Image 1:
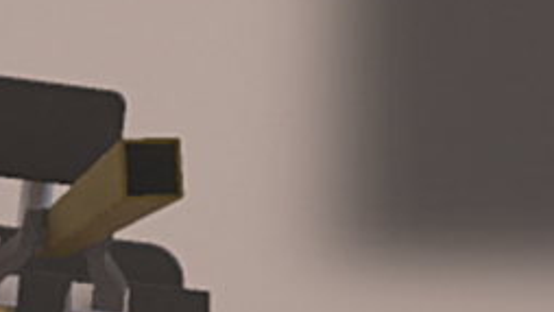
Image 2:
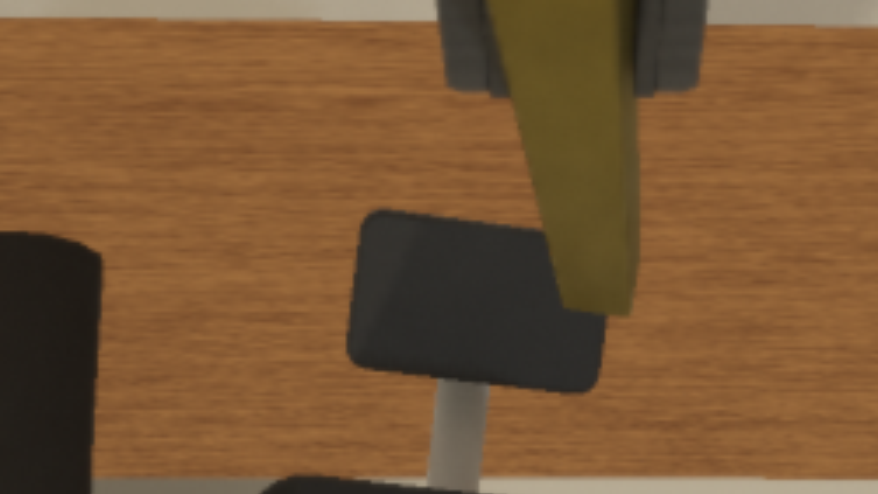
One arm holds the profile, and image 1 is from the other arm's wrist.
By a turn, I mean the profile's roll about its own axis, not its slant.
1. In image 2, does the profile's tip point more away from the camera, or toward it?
away
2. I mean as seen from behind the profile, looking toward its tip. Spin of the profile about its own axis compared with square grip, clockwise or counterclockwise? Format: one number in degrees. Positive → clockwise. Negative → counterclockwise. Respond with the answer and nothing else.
8.9
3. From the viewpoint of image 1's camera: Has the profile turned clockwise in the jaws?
no
